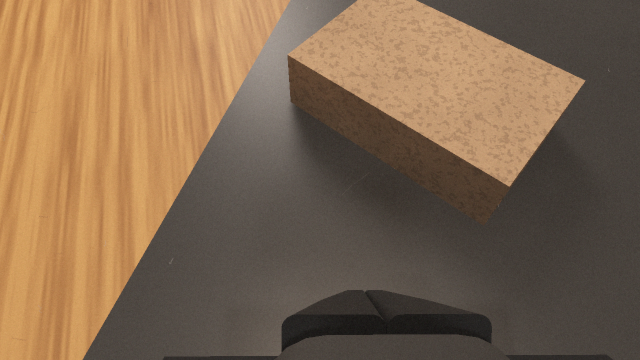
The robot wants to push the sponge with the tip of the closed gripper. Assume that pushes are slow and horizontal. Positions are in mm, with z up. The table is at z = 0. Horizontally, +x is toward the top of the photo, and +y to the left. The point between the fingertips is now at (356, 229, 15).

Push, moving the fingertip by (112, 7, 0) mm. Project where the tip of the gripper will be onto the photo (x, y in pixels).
(337, 77)

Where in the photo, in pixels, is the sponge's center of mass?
(426, 92)

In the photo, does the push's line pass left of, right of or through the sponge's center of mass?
Left of it

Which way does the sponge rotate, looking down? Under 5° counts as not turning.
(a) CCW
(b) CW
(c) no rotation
b
